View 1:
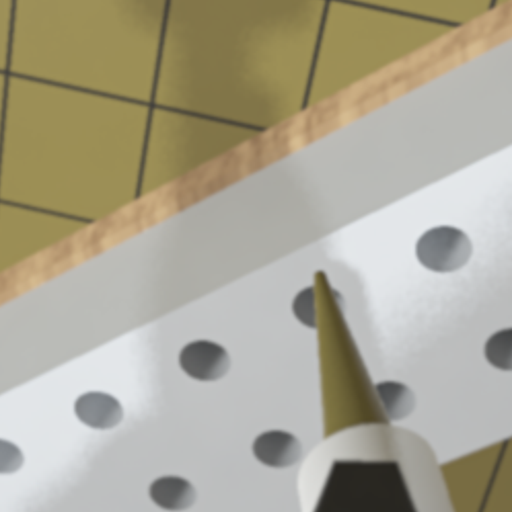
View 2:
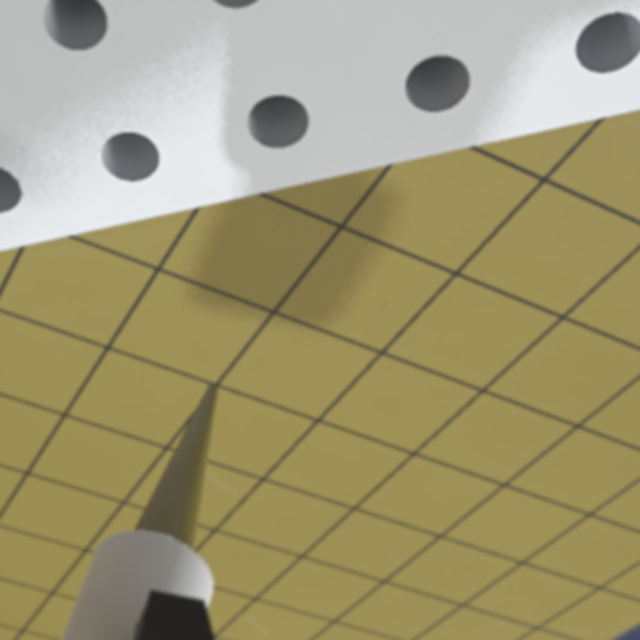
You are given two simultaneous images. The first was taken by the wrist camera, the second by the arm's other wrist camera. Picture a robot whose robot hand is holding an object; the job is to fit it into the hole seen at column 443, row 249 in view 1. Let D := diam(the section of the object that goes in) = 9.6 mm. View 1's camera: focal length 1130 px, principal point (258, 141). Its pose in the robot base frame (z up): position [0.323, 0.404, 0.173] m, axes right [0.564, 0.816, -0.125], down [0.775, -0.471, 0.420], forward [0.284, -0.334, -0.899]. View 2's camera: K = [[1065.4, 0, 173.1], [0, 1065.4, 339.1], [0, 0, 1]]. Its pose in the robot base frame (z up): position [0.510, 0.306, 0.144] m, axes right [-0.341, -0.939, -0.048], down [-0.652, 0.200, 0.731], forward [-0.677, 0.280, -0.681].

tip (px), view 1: (319, 275)
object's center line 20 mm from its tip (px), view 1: (342, 370)
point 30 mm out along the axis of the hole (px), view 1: (455, 361)
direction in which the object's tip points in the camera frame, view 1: [-0.10, -0.50, 0.86]
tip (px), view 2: (212, 389)
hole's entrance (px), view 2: (130, 157)
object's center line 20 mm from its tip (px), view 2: (183, 478)
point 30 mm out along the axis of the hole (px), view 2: (110, 270)
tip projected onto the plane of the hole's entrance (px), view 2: (220, 260)
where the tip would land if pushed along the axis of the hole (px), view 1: (326, 163)

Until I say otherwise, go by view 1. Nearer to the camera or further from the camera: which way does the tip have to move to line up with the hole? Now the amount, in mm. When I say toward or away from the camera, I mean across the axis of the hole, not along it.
17.9 mm further

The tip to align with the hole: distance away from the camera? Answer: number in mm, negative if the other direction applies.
17.9

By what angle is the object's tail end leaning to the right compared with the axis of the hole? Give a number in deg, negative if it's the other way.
10

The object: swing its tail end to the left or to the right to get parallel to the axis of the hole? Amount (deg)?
10 deg left

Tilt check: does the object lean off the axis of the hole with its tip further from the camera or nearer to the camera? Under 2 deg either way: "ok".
nearer

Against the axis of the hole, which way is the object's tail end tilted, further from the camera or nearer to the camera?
further

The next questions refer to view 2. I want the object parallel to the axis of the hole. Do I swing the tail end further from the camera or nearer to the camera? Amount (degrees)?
4 deg further

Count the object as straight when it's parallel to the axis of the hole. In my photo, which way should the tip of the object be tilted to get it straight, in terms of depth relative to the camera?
Toward the camera
